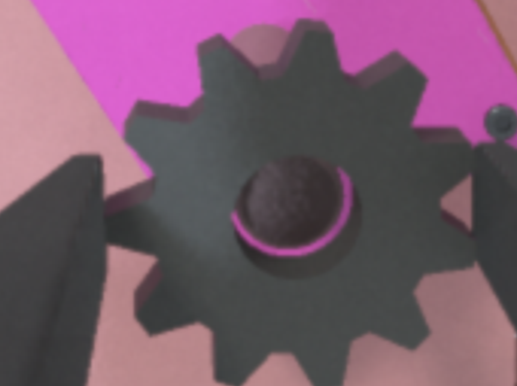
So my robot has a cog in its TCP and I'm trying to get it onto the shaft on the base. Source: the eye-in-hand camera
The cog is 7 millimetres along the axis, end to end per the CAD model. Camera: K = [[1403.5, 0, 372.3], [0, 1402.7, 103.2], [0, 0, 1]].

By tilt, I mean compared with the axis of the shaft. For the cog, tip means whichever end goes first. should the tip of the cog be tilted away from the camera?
no
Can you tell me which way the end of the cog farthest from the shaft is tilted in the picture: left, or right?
Right
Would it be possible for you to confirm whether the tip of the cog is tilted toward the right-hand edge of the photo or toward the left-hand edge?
It is tilted toward the left-hand edge.
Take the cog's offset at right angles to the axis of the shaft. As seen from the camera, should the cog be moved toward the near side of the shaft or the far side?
far
